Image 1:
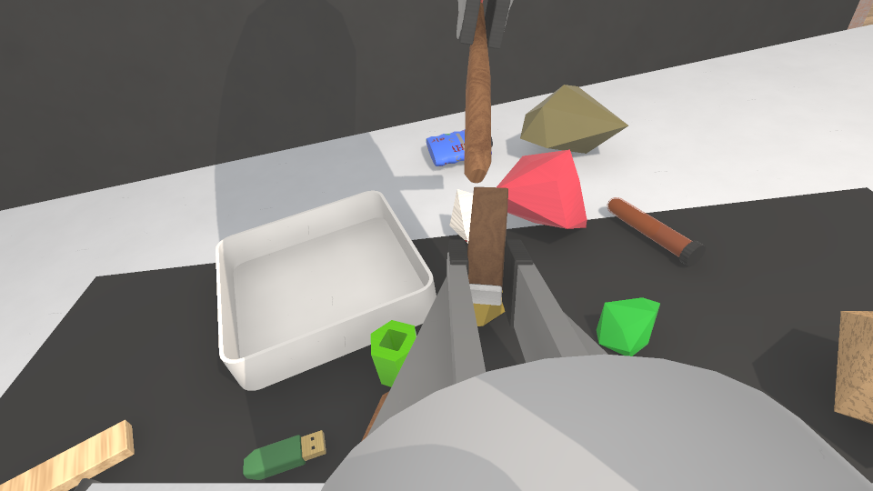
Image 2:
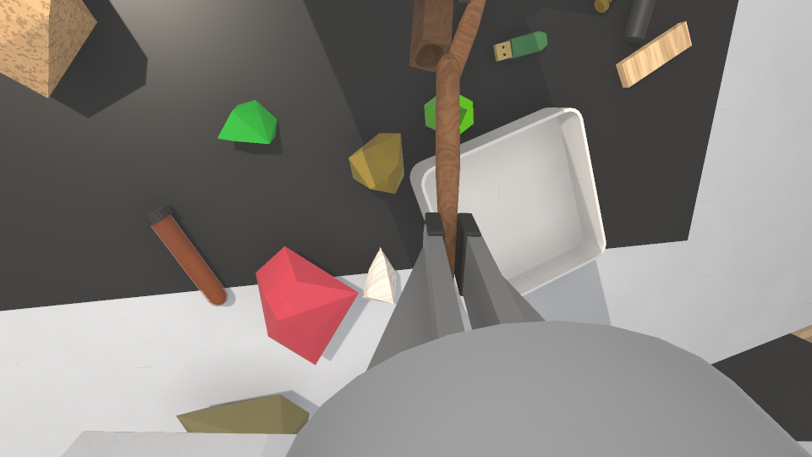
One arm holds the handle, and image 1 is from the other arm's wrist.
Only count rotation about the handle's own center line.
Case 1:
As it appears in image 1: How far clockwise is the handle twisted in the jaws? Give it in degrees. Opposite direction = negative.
0
